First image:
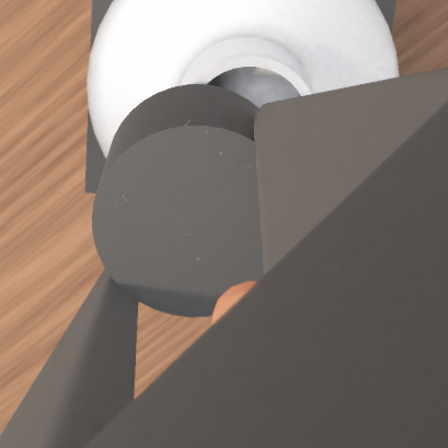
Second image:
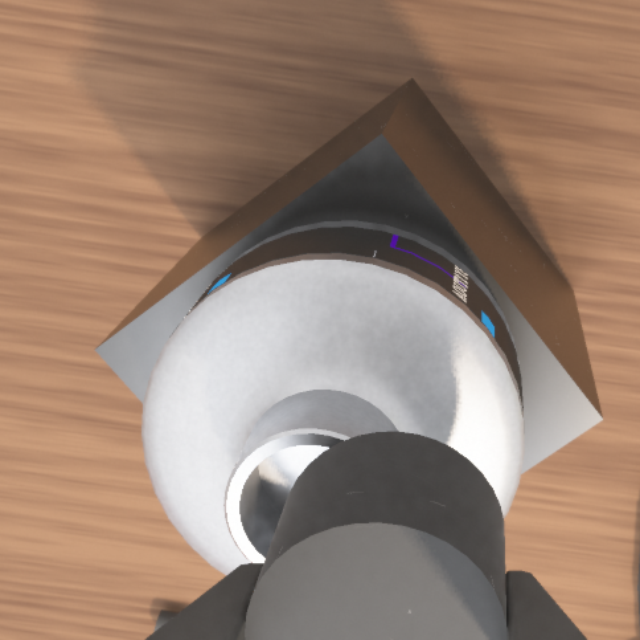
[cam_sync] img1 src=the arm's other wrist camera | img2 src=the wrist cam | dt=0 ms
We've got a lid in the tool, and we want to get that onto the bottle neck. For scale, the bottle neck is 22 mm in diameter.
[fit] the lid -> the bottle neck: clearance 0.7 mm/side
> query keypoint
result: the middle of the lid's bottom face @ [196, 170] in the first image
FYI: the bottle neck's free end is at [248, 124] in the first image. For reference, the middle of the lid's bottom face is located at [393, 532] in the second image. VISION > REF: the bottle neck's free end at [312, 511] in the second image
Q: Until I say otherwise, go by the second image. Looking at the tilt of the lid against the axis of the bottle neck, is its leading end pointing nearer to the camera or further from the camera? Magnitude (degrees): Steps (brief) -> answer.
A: Leading end at [393, 532]
20 mm back along its center line: [377, 631]
If it were straight, that would be at [377, 631]
The difference has a component of 0.0 px further from the camera
At about 8.27 px/mm, that's 0.0 / 8.27 = 0.0 mm
Its tail end leans asin(0.0 / 20) = 0° that way
So: 0°
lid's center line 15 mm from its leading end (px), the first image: [196, 206]
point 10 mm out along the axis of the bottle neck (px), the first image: [252, 144]
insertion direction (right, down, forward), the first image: [-0.01, -0.34, 0.94]
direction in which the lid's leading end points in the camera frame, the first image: [-0.01, -0.34, 0.94]
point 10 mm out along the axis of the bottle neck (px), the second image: [298, 555]
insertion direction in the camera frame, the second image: [0.00, -0.28, 0.96]
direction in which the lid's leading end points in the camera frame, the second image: [0.00, -0.28, 0.96]
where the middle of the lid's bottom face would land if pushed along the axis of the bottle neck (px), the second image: [395, 523]
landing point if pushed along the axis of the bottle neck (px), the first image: [196, 165]
